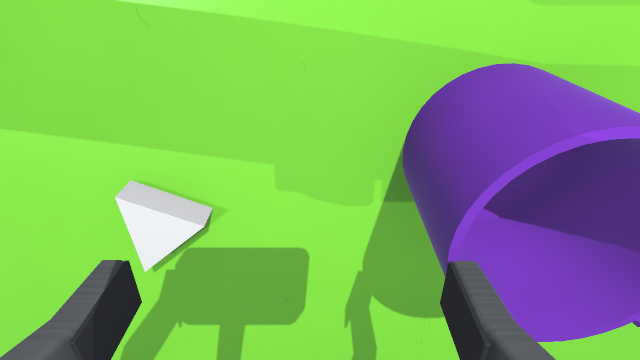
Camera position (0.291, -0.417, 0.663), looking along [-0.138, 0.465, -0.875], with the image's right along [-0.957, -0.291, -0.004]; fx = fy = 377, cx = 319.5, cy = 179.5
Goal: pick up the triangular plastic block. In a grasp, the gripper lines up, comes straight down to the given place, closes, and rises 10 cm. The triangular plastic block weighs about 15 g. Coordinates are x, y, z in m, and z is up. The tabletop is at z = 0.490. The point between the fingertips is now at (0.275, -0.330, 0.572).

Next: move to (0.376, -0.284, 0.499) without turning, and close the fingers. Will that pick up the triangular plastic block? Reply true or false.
false
